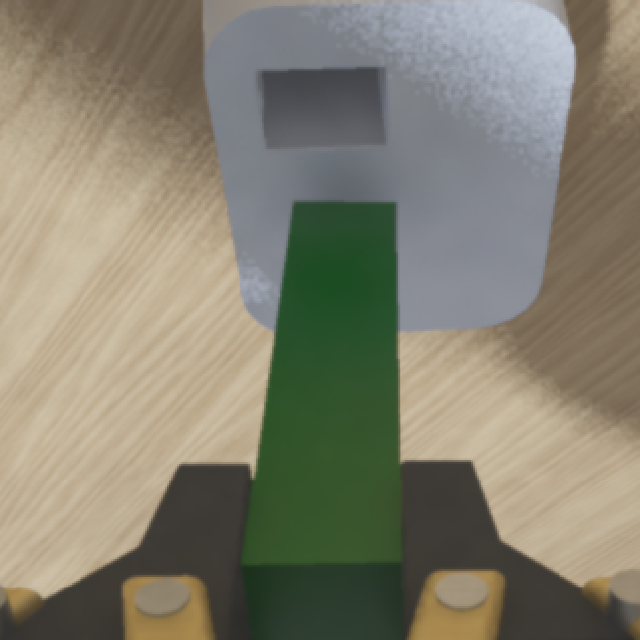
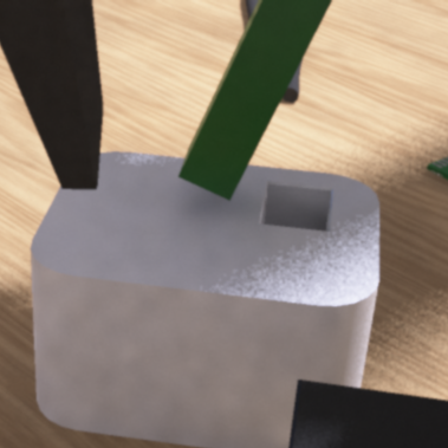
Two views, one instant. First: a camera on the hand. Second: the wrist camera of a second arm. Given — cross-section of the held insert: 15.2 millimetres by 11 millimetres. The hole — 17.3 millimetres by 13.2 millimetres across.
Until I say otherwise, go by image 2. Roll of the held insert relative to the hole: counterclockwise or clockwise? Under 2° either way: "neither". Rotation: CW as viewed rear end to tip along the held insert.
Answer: neither

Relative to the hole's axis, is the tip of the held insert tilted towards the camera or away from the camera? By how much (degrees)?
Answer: towards, 3.3°

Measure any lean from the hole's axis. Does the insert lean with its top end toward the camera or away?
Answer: away

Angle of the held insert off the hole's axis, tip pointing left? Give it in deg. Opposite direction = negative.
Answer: 20.6

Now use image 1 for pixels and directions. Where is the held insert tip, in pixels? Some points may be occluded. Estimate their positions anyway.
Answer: (346,236)

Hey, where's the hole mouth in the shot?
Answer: (324,110)

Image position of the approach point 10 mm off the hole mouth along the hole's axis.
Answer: (328,161)

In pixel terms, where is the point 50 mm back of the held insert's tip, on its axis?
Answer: (336,421)

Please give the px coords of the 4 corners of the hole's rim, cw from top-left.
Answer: (256,72), (385,68), (386,146), (266,150)

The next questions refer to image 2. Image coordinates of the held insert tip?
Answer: (208,173)

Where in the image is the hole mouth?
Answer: (297,205)

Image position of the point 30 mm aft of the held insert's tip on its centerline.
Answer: (274,39)

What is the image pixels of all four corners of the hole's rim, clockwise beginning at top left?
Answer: (268,182), (331,189), (328,230), (260,222)

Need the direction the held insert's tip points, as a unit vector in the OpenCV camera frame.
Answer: [-0.39, 0.78, 0.50]

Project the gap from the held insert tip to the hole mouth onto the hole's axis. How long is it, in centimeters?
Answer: 0.61 cm

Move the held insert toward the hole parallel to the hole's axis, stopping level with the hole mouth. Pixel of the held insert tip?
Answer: (206,200)

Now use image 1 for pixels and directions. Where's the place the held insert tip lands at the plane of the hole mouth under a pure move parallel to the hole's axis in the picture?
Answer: (343,207)
